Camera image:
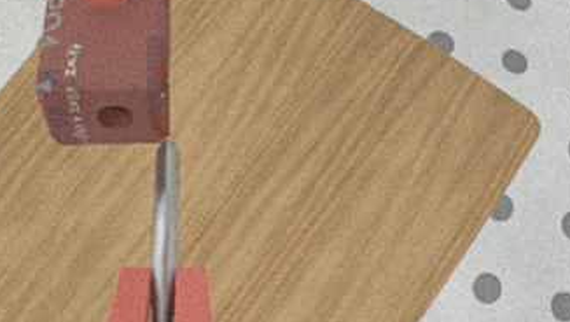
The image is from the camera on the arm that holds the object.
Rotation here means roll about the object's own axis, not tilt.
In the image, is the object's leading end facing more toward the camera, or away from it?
away
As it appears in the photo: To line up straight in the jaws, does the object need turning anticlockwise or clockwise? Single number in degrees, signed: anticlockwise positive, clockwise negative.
0
